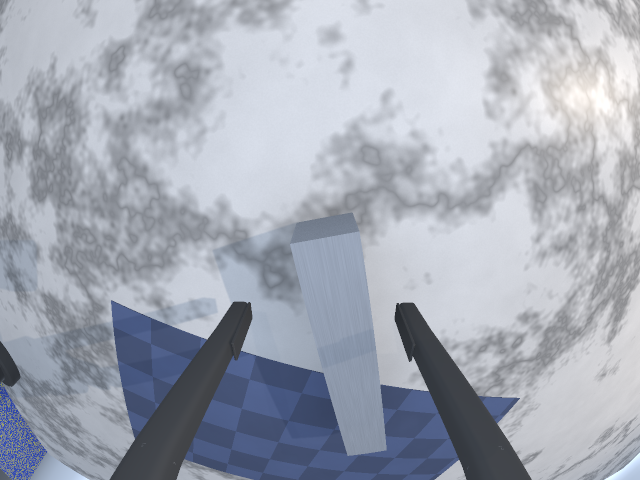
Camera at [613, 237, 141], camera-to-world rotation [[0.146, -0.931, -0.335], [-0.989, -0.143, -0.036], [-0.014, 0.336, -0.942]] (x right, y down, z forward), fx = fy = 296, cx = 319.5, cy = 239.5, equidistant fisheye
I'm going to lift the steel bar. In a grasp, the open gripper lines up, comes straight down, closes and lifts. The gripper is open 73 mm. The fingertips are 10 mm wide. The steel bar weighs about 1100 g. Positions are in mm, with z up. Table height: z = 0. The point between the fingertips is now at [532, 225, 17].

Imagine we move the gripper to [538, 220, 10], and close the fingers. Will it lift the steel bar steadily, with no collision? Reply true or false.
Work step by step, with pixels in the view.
Open fingertips: [264, 295] and [404, 295]
Their height above the table: 10 mm
Way in: clear.
The fingers overlap it by 20 mm from their tips.
Width at the pads: 30 mm
Once gripped, the pads press on it about 10° from head-on.
Weight: about 1100 g
Center of mass: [351, 363], 43 mm horizontally from the middle of where it's gripped
That's more twist than the pads can resist.
Answer: false

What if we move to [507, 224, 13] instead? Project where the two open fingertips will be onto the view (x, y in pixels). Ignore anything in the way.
[253, 342] and [383, 343]
